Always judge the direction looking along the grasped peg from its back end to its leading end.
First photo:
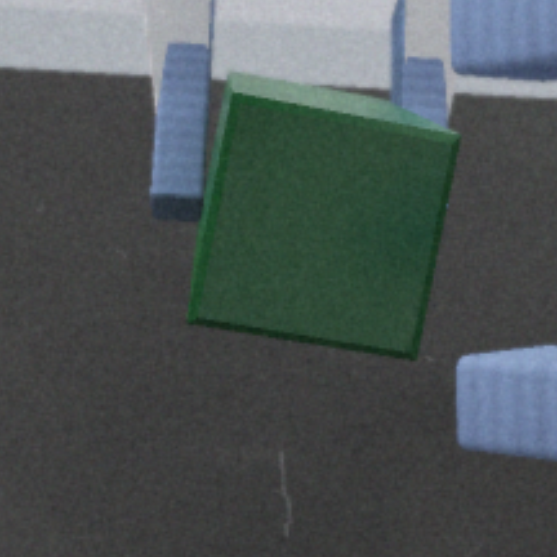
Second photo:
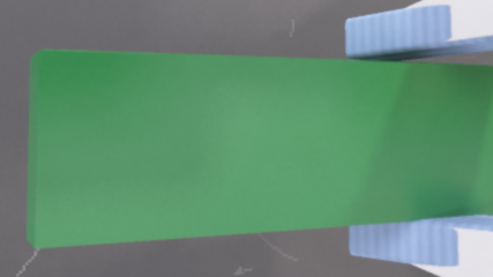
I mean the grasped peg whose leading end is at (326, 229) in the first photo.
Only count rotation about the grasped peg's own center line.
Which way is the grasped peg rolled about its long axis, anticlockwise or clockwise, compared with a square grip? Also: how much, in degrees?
anticlockwise, 8°
